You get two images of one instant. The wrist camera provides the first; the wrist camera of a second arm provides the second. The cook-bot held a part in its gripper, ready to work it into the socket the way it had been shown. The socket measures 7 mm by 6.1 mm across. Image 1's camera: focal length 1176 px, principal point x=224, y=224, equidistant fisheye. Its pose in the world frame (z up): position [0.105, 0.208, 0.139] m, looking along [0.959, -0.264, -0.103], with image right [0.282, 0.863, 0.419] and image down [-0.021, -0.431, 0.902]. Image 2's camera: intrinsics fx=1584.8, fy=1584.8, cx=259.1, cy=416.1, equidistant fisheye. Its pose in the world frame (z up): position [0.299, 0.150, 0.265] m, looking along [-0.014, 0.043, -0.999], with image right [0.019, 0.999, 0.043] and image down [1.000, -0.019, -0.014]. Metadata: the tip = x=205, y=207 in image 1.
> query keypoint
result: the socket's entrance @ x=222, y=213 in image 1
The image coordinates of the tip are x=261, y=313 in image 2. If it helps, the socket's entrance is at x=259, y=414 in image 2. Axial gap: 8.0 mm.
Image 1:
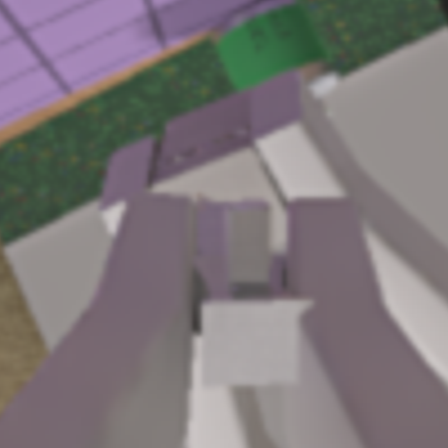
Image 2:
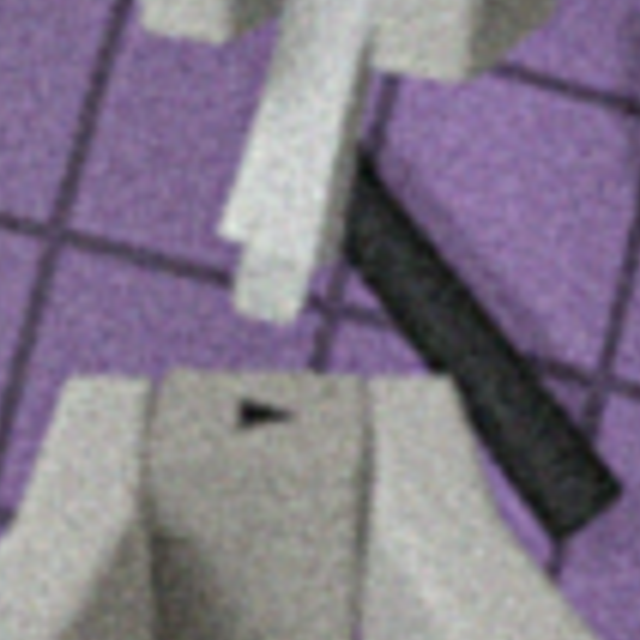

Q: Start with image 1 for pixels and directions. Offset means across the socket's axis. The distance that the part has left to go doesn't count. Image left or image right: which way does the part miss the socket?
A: Image left
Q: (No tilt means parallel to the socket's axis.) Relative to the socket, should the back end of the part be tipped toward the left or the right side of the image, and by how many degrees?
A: Toward the left side, 8 degrees
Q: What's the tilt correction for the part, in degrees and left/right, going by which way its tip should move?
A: 8° right
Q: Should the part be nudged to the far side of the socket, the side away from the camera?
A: Yes
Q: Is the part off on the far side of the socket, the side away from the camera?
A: No
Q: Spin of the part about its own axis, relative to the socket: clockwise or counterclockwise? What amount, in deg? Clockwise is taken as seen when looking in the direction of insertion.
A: Can't tell exactly from this view: probably between 50 degrees clockwise and 20 degrees clockwise. I'd look again from closer, or from another side.
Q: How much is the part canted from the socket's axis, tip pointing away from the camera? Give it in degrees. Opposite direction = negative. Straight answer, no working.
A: 11
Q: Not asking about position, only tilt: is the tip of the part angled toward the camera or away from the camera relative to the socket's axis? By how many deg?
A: away, 11 degrees
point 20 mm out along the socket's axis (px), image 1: x=216, y=269
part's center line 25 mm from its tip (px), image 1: x=223, y=255
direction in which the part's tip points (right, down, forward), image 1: [-0.12, -0.29, 0.95]
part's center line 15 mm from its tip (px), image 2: x=299, y=163
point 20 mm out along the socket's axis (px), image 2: x=260, y=213
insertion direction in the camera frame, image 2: [0.00, 0.89, 0.46]
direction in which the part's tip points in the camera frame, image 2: [-0.23, 0.89, 0.38]
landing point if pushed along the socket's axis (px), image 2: x=261, y=389
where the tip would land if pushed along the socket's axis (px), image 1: x=208, y=187
